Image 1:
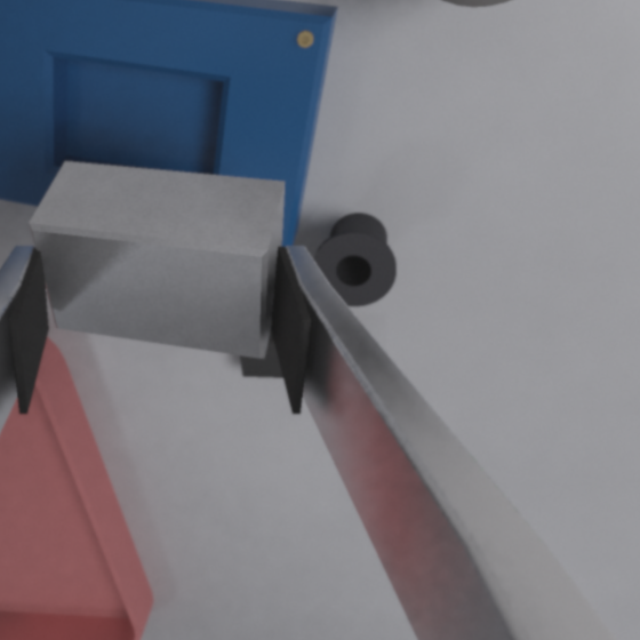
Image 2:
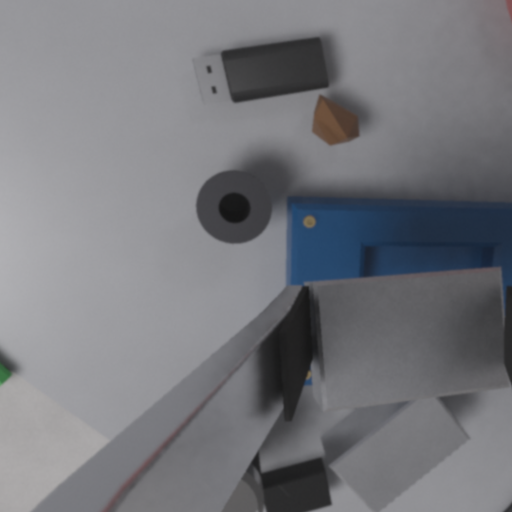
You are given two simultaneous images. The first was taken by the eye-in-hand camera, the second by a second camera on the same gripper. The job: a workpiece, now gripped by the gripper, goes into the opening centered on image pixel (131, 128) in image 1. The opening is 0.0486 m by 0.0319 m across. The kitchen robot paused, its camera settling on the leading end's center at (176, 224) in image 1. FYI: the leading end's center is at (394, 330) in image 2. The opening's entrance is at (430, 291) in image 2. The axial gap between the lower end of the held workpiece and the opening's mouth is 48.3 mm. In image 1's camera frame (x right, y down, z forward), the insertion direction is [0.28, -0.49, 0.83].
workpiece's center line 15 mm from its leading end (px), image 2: (408, 334)
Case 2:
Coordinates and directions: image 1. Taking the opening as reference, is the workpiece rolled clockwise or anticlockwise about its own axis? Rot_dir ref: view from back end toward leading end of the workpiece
anticlockwise
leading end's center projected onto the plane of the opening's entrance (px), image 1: (222, 155)
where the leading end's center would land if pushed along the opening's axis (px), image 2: (358, 282)
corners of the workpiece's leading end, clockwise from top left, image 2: (307, 285), (467, 272), (474, 371), (316, 391)
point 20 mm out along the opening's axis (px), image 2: (448, 308)
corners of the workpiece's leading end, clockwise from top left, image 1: (71, 162), (280, 182), (276, 283), (90, 260)
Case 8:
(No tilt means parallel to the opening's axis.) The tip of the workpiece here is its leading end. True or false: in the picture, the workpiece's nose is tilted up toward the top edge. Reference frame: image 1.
True
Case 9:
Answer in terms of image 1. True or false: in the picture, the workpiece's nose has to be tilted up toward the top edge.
False
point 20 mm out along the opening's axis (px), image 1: (107, 150)
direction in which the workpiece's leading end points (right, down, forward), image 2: [-0.26, 0.00, 0.97]
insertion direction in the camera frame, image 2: [-0.28, -0.27, 0.92]
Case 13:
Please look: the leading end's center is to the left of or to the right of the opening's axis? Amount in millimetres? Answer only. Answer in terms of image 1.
right, 26.2 mm
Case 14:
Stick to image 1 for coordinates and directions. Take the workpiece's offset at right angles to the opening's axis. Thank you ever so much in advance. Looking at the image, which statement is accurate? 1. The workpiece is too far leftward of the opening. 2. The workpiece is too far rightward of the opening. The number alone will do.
2
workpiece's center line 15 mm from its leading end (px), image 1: (159, 270)
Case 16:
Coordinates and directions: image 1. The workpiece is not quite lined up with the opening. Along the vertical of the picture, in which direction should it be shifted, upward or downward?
Upward
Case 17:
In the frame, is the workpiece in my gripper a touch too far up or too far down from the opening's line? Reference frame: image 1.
down
